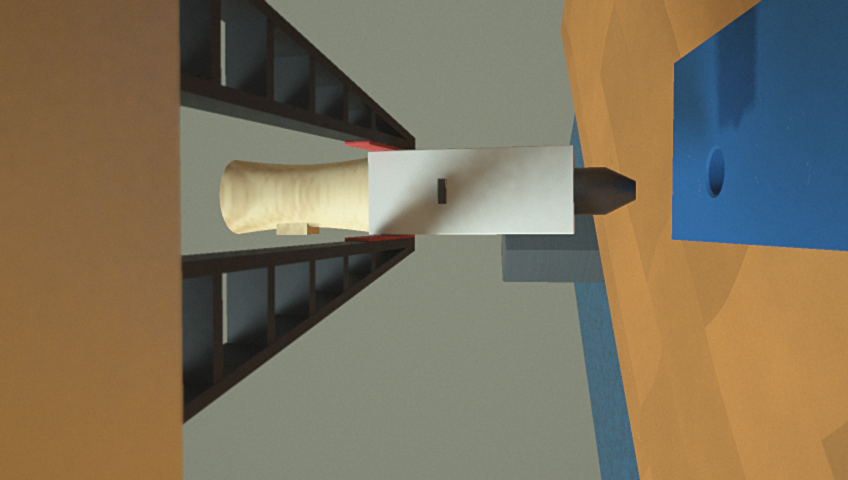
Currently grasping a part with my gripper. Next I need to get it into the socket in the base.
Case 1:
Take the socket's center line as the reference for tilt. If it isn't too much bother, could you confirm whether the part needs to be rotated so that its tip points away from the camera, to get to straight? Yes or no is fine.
Yes

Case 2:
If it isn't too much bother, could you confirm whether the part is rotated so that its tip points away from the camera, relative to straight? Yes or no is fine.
No

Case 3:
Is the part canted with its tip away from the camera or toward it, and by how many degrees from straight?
Tip toward the camera, 11°

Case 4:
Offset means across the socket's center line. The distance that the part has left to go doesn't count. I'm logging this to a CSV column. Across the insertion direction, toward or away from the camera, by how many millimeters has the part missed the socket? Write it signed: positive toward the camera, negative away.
9.7

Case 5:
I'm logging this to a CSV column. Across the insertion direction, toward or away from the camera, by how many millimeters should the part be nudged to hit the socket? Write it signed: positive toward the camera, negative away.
-9.7

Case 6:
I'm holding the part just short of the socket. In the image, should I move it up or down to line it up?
up

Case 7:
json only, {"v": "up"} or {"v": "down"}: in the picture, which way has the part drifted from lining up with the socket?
{"v": "down"}
